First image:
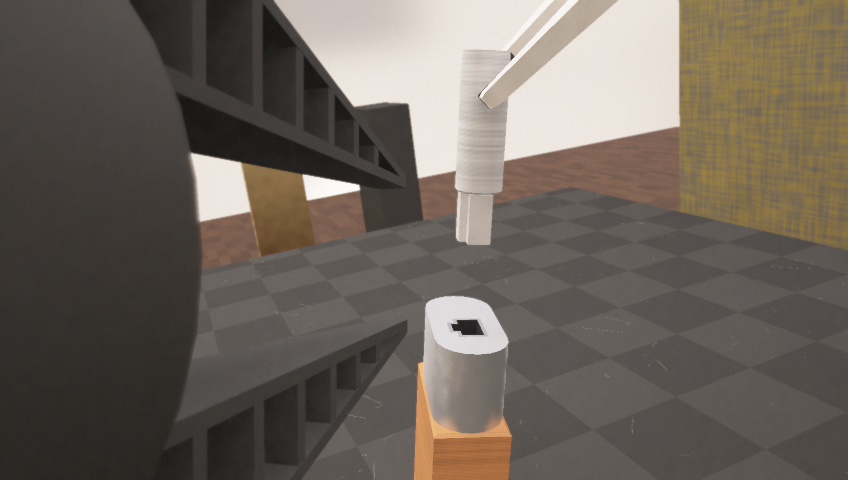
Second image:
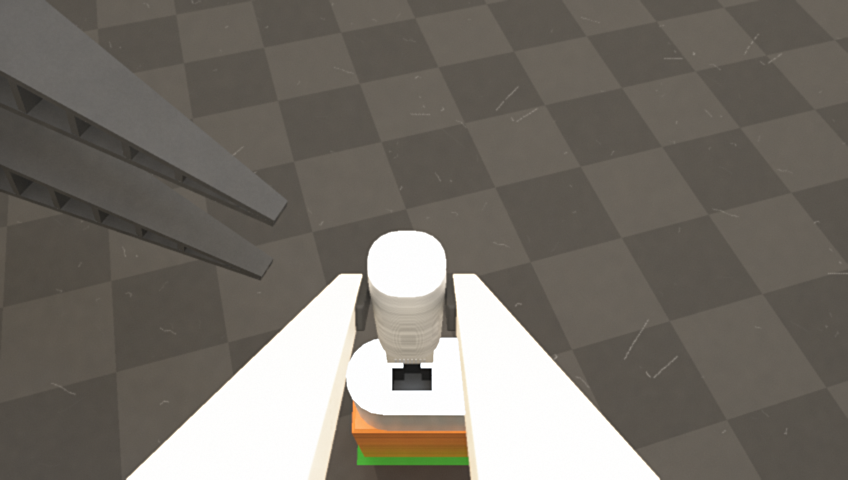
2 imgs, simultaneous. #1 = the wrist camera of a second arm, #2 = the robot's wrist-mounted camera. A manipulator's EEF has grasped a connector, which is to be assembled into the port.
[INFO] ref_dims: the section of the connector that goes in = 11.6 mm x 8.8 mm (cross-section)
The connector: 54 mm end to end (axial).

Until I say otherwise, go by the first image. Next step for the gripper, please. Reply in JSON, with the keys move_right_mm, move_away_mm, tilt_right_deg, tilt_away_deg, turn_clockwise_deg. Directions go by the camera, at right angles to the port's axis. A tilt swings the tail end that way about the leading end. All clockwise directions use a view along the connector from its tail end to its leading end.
{"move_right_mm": 0.0, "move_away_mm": 0.0, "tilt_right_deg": 0, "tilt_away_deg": 0, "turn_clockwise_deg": 0}
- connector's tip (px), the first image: (475, 240)
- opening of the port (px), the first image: (469, 327)
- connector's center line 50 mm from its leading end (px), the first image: (485, 66)
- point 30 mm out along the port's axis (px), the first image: (475, 234)
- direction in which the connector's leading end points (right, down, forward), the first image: [-0.04, 0.96, 0.26]
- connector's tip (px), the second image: (410, 350)
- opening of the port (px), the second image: (412, 379)
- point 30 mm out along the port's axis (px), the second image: (410, 348)
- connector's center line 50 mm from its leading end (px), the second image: (407, 272)
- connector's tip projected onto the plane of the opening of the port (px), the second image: (412, 379)
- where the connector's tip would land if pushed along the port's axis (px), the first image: (469, 327)
